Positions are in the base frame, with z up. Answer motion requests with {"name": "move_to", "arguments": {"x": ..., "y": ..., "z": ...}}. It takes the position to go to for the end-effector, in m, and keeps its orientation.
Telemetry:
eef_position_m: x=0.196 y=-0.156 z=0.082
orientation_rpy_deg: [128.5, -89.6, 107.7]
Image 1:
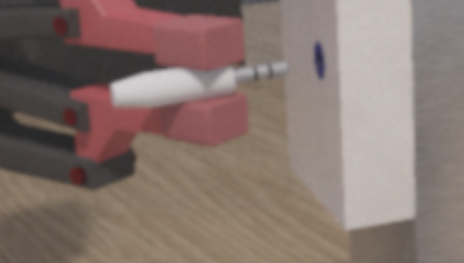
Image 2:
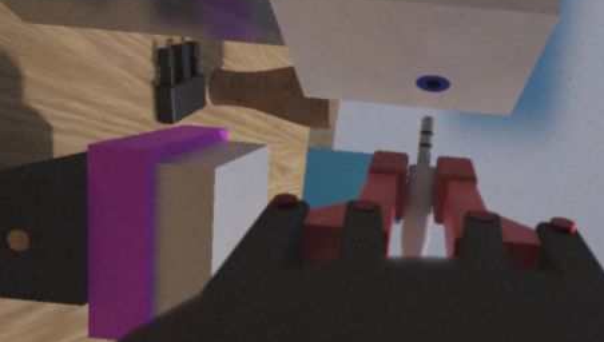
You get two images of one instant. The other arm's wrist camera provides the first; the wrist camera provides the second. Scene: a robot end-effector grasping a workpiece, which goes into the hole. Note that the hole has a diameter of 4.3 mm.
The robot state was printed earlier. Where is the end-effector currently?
x=0.196 y=-0.156 z=0.082
